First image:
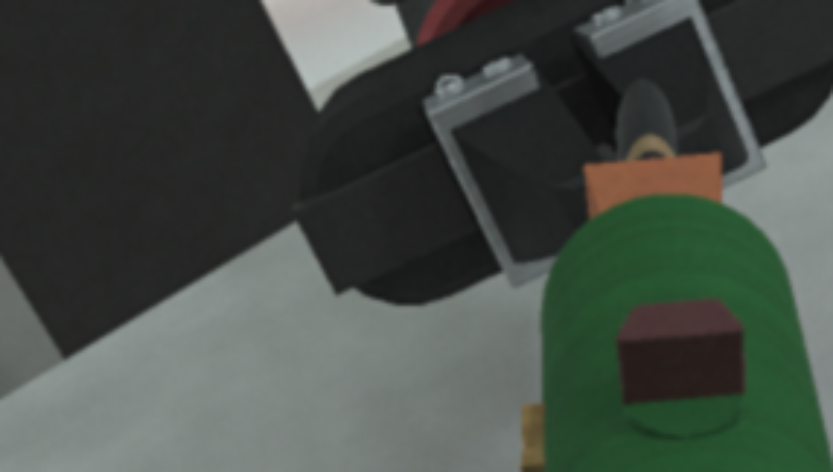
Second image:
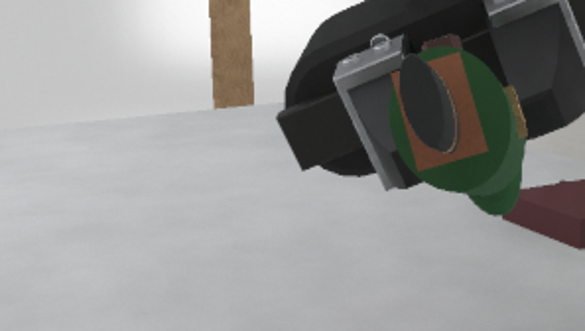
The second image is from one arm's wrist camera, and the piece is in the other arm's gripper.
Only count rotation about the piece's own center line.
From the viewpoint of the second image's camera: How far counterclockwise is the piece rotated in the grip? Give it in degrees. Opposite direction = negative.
-5
